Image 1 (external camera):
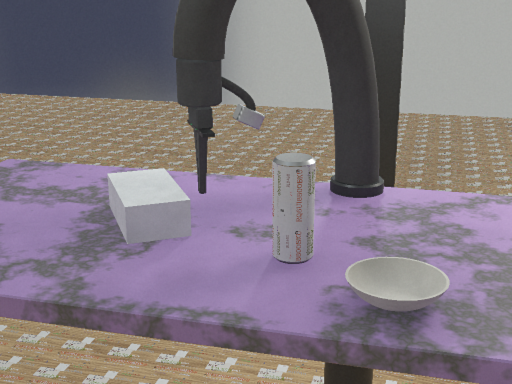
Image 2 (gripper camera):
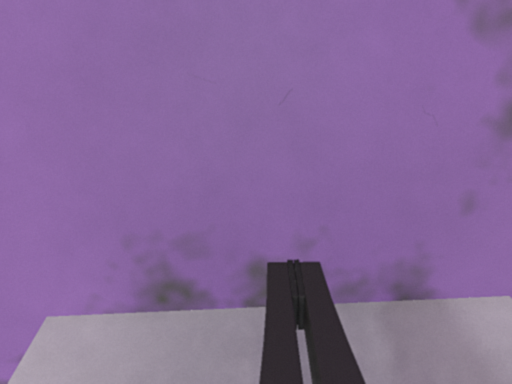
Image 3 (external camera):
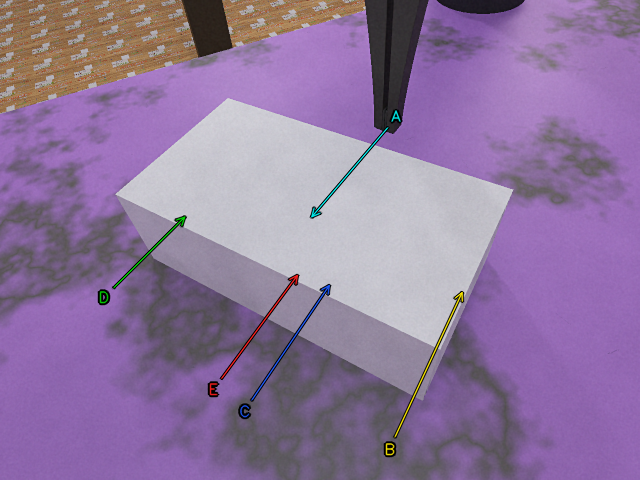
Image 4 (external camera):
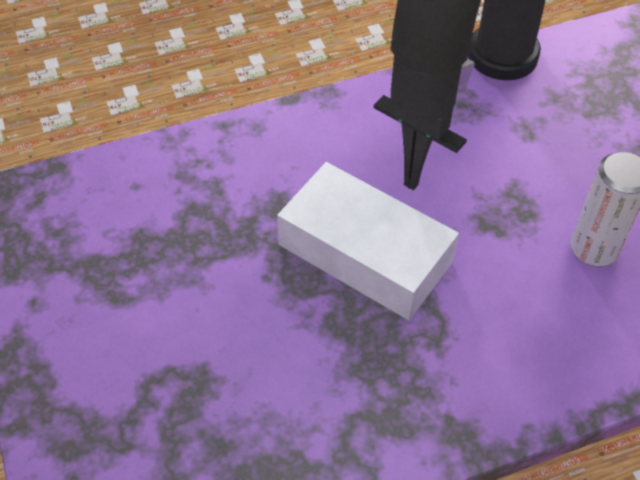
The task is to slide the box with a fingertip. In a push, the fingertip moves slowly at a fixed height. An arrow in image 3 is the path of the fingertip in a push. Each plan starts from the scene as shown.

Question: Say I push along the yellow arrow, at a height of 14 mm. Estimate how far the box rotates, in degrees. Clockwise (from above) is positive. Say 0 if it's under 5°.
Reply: -27

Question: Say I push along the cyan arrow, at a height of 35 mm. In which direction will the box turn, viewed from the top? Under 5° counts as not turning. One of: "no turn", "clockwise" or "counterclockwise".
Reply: no turn

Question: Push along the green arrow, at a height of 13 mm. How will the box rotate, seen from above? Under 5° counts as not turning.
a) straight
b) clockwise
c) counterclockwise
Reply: b
